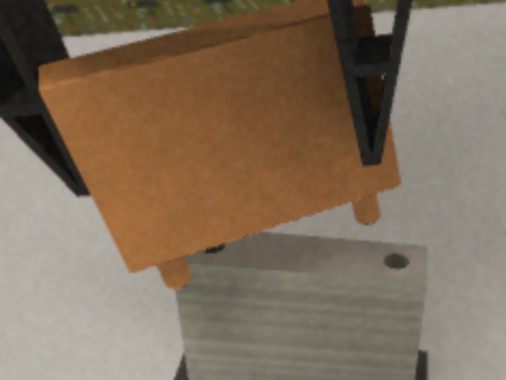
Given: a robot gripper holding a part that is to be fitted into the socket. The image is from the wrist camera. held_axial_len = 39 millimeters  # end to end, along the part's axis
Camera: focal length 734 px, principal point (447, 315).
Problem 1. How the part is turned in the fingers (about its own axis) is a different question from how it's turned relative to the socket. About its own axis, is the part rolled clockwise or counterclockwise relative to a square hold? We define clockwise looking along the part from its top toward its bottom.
counterclockwise

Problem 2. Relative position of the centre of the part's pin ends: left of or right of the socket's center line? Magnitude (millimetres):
5 mm left

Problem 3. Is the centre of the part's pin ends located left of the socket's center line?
yes

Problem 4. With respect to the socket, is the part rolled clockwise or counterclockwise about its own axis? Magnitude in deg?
23° counterclockwise

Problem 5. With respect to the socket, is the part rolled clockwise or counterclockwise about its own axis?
counterclockwise

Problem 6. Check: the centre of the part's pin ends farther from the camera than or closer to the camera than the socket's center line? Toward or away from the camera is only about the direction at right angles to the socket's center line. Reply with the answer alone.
closer

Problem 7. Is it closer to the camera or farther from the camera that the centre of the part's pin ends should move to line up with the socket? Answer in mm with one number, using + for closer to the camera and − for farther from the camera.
-7

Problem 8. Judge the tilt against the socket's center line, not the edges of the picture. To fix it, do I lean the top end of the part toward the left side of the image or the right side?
Right side

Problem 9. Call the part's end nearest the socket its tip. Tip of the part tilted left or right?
Right

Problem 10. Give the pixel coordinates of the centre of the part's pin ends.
(277, 249)

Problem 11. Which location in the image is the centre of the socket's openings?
(305, 253)

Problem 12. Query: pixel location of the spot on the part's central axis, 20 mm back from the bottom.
(244, 149)

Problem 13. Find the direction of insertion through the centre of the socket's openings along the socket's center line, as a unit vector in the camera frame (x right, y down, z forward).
[-0.12, 0.76, 0.64]

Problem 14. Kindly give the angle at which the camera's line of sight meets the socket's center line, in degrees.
54

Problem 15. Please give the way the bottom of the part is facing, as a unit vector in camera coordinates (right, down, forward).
[0.11, 0.75, 0.66]

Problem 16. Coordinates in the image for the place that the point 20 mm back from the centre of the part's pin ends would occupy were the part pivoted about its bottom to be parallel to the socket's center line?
(273, 148)

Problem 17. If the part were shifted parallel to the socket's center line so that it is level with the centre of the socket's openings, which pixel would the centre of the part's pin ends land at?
(278, 274)
